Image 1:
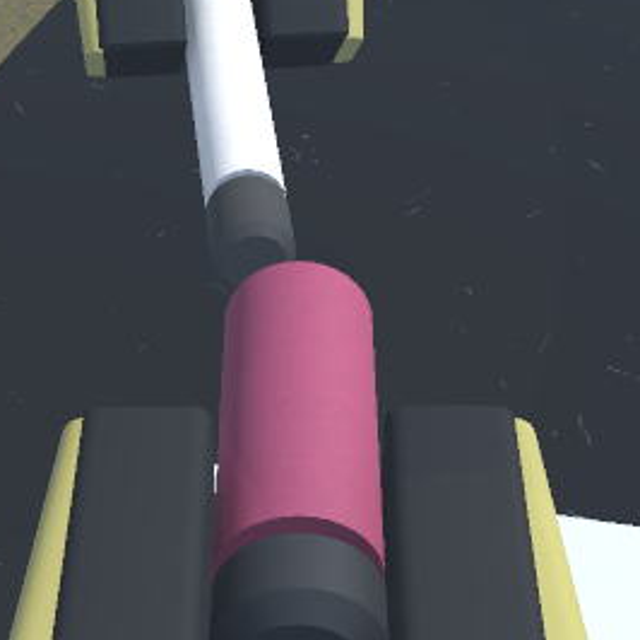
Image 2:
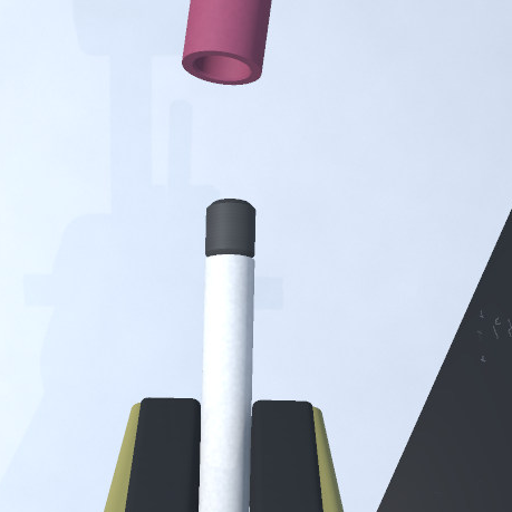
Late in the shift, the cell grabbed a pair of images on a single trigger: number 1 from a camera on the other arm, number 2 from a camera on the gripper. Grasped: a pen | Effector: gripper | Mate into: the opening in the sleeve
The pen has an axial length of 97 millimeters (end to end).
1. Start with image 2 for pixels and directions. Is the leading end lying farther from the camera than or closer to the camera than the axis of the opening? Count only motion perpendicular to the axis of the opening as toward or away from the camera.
Farther

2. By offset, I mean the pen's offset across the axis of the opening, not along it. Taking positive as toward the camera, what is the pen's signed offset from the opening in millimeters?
-7.1 mm

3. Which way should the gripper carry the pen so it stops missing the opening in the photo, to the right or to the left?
It should carry it to the left.

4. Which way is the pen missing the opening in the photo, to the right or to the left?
It's missing it to the right.

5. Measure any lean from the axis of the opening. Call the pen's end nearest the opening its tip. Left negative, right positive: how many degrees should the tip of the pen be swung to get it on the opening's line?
6.4°

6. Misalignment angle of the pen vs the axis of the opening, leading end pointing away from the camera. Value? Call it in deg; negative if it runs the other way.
+3.6
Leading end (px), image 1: [254, 261]
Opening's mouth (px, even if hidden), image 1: [298, 322]
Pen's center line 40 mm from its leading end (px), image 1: [221, 46]
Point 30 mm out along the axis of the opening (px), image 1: [298, 143]
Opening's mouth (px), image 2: [221, 68]
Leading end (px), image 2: [231, 204]
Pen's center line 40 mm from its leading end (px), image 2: [225, 439]
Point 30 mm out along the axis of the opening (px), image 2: [196, 252]
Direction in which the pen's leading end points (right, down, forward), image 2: [0.02, -1.00, 0.06]
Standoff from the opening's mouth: 19.8 mm
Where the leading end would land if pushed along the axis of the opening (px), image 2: [247, 89]
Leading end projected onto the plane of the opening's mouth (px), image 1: [250, 386]

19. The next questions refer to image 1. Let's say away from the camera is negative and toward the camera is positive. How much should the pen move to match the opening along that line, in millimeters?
+7.4 mm

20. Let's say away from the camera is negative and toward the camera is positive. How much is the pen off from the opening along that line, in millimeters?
-7.4 mm

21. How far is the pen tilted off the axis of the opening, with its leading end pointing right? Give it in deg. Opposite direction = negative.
+6.6
